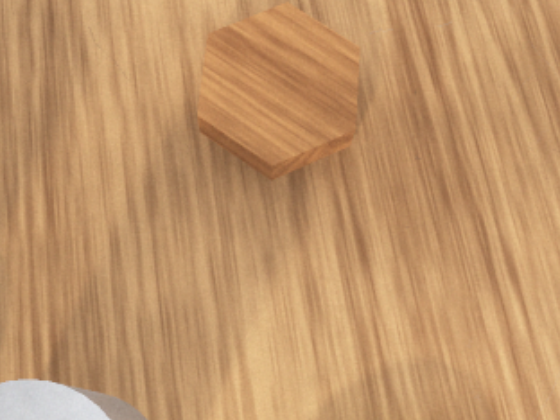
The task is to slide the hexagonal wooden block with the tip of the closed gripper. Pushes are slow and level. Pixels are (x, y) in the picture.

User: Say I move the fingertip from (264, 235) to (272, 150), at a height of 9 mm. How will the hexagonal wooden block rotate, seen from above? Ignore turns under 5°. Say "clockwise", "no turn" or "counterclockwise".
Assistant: no turn

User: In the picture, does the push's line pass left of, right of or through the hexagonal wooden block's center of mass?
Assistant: Through it

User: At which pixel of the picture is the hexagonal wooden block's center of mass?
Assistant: (279, 90)

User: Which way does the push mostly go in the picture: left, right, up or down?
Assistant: up
